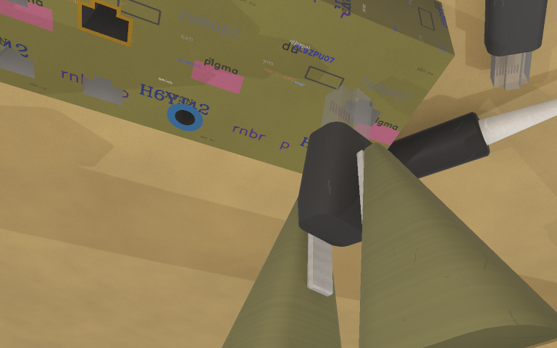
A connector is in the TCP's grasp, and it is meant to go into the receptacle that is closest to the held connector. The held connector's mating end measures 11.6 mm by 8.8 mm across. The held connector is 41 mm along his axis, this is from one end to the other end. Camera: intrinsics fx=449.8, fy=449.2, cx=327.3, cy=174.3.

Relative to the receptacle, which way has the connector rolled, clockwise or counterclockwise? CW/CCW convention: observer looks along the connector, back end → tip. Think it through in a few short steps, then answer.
Across its tip, its midline runs from (334, 89) to (363, 112)
Matched to the receptacle, that would run from (329, 93) to (368, 107)
So it's rolled about 22° clockwise
=> Clockwise

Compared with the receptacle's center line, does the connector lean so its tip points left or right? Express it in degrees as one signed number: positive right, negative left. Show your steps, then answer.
Tip at (349, 100)
30 mm back along its center line: (337, 192)
If it were straight, that would be at (347, 181)
The difference has a component of 10.0 px left
At about 4.24 px/mm, that's 10.0 / 4.24 = 2.4 mm
Its back end leans asin(2.4 / 30) = 5° that way, so its tip points right
=> 5

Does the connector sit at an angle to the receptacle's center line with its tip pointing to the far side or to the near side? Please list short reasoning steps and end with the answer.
If it were straight, the connector would be seen about 38° from end-on
It's seen about 46° from end-on
Its back end leans 46 - 38 = 8° to the far side, so its tip points to the near side
=> Near side

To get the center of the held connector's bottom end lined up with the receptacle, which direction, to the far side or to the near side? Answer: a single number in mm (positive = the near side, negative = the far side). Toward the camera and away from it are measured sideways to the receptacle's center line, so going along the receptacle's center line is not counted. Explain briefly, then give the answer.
Tip at (349, 100), receptacle at (359, 113)
Gap along the axis ≈ 11.8 mm
Pushed straight in, it lands at (349, 75)
Its miss has a component of 37.8 px to the near side
Scale that way ≈ 2.63 px/mm
Offset = 37.8 / 2.63 = 14.4 mm
=> -14.4

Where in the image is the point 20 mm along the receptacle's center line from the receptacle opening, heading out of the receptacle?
(359, 158)

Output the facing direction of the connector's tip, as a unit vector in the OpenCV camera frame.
[0.12, -0.82, 0.56]

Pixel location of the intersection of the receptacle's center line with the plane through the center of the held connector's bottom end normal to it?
(359, 139)
